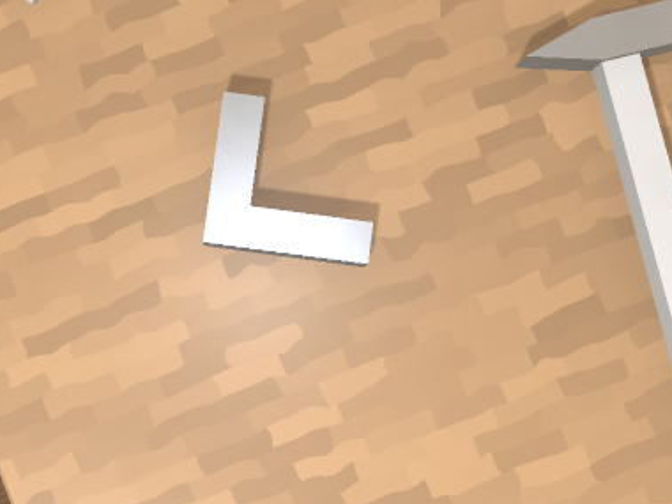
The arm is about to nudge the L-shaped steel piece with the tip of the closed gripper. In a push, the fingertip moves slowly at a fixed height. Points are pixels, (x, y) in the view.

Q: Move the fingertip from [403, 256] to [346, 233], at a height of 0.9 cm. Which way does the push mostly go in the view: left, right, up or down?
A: left

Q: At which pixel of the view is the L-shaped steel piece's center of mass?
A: [266, 201]

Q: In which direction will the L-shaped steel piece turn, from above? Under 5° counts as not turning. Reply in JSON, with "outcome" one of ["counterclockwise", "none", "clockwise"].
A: {"outcome": "none"}
